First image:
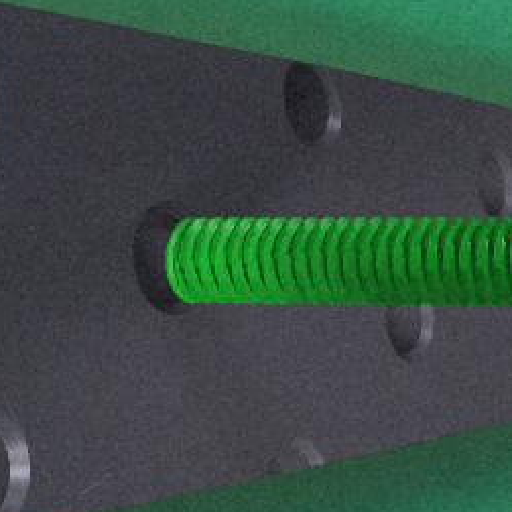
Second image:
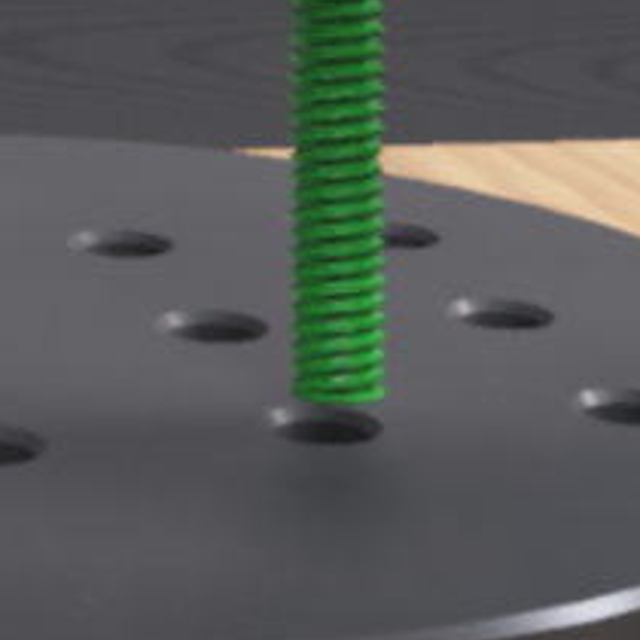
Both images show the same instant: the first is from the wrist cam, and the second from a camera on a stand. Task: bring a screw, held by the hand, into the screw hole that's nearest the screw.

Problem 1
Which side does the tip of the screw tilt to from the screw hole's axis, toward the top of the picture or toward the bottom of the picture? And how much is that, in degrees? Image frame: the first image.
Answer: Up, 4°
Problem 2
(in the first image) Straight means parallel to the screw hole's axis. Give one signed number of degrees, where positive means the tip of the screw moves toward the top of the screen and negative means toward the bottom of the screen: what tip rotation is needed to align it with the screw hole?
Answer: -4
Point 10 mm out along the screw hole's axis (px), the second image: (326, 308)
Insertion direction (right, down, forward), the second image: [-0.08, 0.88, 0.46]
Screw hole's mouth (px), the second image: (321, 424)
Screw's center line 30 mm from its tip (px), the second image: (336, 23)
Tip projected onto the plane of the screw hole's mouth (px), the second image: (335, 425)
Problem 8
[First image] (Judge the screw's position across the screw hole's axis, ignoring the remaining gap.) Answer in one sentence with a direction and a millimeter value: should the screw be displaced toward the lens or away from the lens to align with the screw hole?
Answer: It should be displaced 1.2 mm away from the lens.
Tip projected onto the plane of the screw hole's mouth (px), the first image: (164, 261)
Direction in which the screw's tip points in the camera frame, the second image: [-0.03, 0.92, 0.39]
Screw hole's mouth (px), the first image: (173, 258)
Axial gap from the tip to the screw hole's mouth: 2.6 mm
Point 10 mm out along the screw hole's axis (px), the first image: (267, 250)
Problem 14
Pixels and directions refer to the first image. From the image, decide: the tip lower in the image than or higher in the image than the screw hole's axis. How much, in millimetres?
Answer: Lower, 0.3 mm
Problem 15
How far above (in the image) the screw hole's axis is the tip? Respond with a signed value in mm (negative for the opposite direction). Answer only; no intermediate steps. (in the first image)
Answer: -0.3
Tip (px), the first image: (189, 260)
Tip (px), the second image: (337, 396)
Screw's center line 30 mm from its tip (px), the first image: (498, 261)
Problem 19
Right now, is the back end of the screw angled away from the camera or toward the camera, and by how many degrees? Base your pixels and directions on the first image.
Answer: Away from the camera, 4 degrees
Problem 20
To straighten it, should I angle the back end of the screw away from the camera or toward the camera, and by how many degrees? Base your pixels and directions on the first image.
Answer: Toward the camera, 4 degrees
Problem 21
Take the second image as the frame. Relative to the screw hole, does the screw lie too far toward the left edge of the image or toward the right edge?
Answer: It lies too far toward the right edge.
